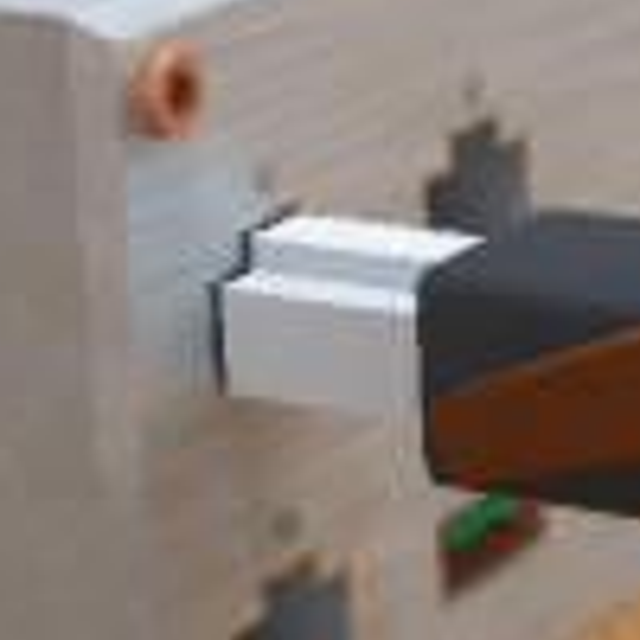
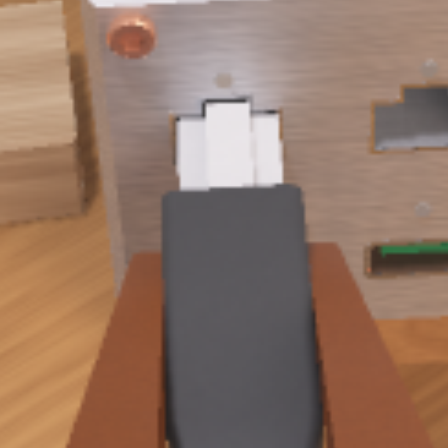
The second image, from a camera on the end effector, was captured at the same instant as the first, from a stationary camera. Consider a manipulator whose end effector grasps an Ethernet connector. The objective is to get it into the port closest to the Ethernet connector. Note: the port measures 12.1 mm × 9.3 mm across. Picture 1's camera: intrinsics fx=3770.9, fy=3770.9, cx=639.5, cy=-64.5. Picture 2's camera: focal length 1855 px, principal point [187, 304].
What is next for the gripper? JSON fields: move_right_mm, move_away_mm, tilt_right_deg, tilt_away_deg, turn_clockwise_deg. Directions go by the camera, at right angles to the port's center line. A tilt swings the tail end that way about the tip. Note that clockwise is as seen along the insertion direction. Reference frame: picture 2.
{"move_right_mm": -0.2, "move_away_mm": -0.1, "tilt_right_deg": 0, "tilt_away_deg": 0, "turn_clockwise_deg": 0}
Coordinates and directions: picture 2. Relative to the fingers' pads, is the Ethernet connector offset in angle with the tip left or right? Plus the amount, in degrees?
0°
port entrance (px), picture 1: [272, 311]
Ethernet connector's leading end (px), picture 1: [276, 312]
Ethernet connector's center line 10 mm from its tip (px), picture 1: [414, 332]
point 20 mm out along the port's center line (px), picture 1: [555, 352]
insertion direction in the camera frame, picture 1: [-0.87, -0.07, 0.49]
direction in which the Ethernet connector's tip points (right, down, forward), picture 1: [-0.87, -0.07, 0.49]
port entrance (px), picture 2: [227, 136]
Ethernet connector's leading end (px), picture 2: [228, 137]
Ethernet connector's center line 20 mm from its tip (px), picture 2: [235, 259]
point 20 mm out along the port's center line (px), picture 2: [233, 257]
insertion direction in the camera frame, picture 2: [-0.02, -0.73, 0.68]
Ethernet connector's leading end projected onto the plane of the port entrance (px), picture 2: [228, 136]
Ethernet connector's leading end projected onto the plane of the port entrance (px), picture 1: [274, 312]
